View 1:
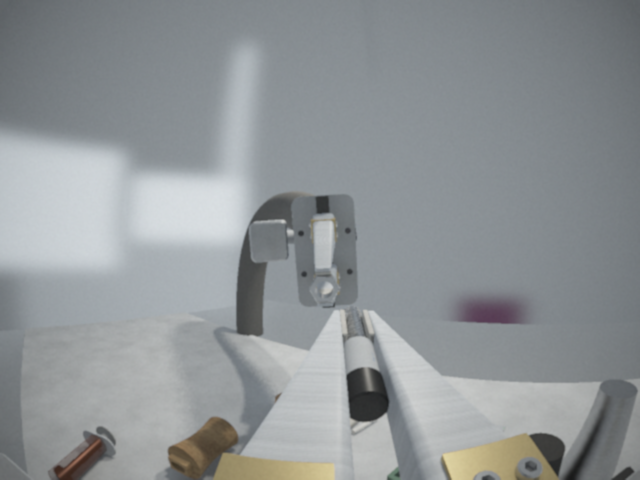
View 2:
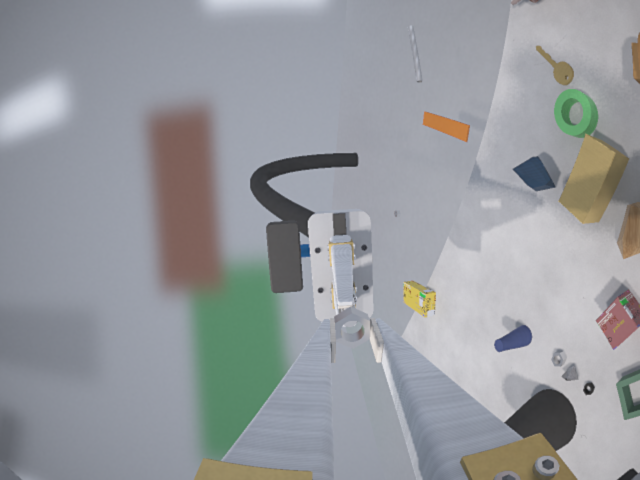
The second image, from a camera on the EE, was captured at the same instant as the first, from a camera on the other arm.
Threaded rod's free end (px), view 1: (351, 314)
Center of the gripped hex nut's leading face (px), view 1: (324, 289)
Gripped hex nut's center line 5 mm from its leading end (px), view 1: (324, 286)
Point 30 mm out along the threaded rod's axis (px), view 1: (346, 288)
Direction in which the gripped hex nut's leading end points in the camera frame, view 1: [-0.03, 0.15, -0.99]
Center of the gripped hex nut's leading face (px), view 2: (351, 323)
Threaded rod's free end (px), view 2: (349, 320)
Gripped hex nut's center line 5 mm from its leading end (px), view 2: (352, 329)
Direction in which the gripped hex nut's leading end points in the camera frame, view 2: [0.02, -0.15, 0.99]
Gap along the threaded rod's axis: 26.9 mm
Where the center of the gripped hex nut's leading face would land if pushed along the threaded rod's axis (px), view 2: (348, 299)
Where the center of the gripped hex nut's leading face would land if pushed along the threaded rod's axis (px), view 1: (323, 313)
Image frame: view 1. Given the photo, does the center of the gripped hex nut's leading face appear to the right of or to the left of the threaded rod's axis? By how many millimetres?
Left, 11.0 mm
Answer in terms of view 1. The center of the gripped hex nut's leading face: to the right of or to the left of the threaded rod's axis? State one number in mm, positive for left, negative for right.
11.0
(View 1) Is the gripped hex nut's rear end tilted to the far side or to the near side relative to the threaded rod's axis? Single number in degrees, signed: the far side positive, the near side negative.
2
